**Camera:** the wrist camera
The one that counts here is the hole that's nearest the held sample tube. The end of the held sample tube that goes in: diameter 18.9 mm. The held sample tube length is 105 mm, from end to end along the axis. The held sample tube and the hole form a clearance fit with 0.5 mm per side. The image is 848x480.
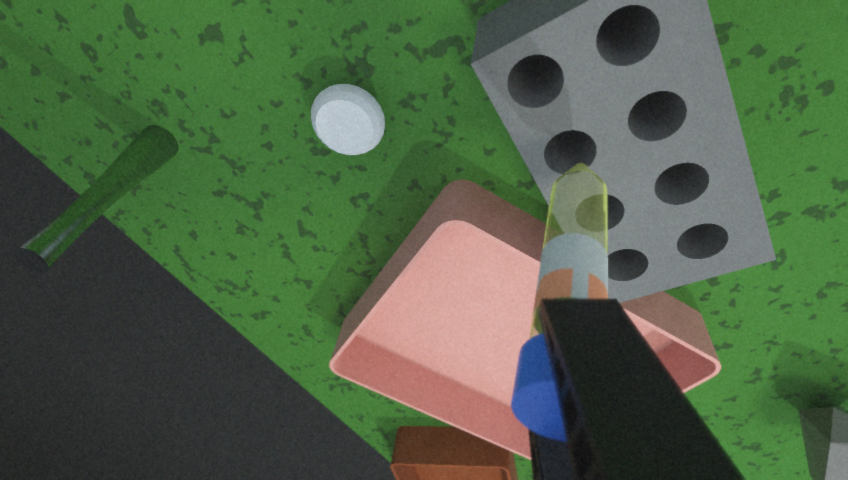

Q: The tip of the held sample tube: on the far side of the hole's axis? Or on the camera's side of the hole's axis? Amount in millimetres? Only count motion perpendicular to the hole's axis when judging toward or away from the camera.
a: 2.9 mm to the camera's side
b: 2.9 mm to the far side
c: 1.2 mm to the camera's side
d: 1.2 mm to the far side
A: d

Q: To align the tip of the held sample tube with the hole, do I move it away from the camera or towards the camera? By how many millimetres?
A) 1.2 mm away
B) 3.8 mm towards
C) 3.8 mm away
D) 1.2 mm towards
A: D

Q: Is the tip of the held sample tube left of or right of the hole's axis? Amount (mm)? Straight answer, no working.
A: Right, 2.8 mm

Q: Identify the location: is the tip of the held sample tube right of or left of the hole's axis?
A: Right

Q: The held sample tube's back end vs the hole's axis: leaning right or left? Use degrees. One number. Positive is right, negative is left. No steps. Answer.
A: -8

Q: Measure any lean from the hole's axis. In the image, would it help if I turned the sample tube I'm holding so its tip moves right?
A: No
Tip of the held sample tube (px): [580, 168]
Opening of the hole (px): [569, 153]
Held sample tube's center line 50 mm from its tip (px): [574, 254]
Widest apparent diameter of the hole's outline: 53 px
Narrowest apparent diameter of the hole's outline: 44 px
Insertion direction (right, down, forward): [0.13, -0.63, 0.76]
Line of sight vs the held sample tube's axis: 31°
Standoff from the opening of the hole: 10.5 mm
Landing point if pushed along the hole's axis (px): [577, 154]
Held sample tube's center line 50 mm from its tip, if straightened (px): [598, 257]
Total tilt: 8°
